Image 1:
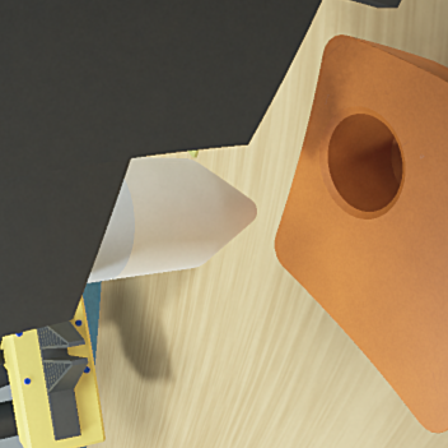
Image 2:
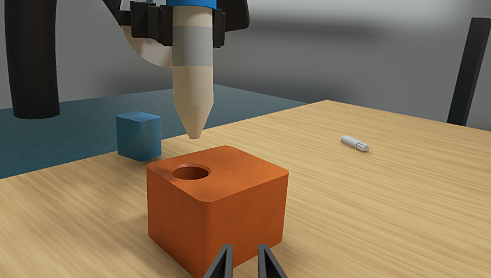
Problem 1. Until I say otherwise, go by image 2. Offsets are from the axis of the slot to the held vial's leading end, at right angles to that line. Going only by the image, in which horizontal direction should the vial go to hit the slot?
Leftward
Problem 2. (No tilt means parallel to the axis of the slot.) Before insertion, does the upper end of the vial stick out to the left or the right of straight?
left
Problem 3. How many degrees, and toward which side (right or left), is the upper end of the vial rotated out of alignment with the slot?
2° to the left
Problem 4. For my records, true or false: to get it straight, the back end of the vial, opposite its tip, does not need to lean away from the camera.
True
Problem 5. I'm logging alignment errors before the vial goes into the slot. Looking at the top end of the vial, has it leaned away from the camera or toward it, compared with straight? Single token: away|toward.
away
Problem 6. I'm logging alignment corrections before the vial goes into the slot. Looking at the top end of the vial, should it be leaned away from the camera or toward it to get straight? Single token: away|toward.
toward
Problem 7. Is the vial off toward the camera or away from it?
toward
